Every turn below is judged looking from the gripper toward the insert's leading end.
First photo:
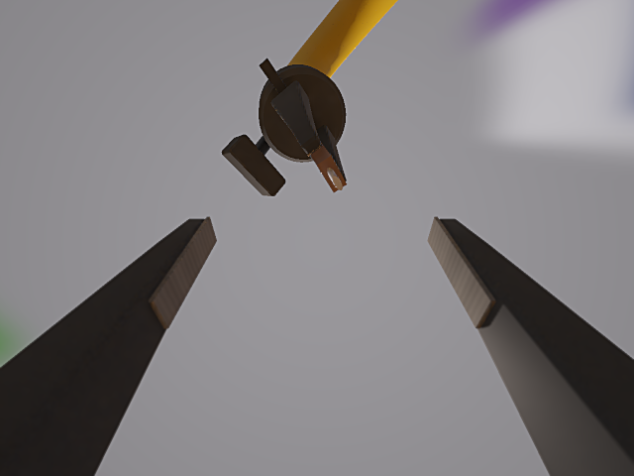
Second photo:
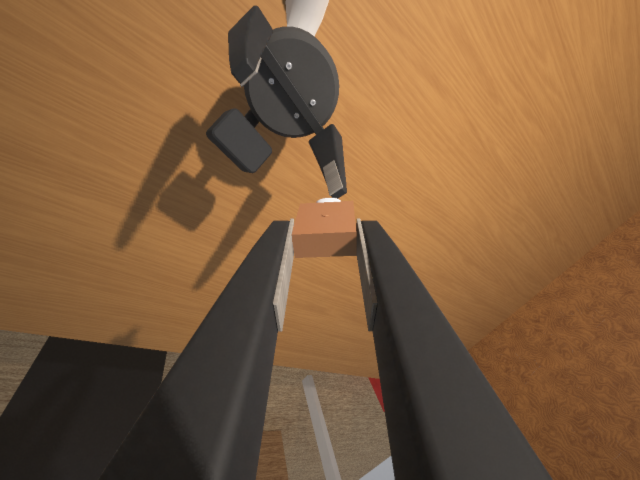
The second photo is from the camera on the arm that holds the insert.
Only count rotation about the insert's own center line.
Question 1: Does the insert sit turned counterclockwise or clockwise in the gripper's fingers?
counterclockwise
